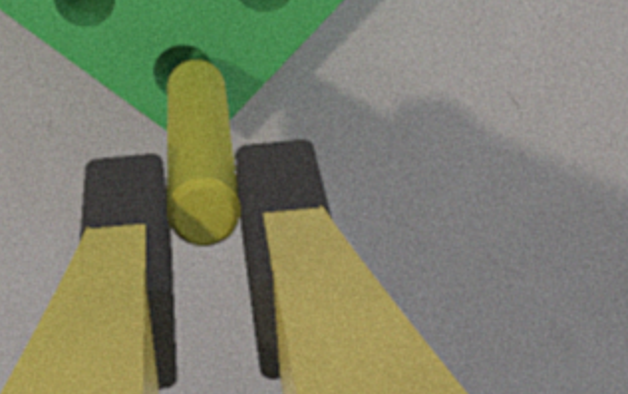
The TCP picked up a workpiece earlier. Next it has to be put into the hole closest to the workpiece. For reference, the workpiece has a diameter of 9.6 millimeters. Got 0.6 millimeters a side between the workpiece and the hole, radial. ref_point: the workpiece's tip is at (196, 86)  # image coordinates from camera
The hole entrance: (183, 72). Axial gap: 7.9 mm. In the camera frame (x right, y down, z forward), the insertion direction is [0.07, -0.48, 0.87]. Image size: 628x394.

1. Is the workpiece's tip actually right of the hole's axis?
yes

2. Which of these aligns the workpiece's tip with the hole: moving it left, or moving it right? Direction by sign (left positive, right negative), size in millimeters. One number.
2

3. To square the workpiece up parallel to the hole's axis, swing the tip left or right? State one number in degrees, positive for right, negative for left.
2

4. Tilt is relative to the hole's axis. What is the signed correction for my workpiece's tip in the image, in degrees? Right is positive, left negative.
2°

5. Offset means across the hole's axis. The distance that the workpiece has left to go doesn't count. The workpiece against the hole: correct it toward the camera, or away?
away

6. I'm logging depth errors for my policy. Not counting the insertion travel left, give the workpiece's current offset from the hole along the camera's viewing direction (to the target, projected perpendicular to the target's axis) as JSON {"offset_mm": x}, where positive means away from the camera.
{"offset_mm": -1}

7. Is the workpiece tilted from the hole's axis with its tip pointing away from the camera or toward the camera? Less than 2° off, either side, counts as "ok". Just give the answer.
away

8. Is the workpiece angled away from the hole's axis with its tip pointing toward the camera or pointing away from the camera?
away

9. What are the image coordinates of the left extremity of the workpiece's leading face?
(173, 84)

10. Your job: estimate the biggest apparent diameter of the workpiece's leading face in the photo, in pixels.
45

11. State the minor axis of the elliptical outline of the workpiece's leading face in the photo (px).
43

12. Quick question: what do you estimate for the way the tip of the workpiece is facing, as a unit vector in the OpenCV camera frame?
[0.02, -0.32, 0.95]

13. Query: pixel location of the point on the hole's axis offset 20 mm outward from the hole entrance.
(178, 125)

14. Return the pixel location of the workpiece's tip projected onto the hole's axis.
(181, 92)

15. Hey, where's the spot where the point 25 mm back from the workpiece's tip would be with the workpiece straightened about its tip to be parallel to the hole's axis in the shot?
(190, 158)

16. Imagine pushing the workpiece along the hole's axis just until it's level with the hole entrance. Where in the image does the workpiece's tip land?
(197, 66)
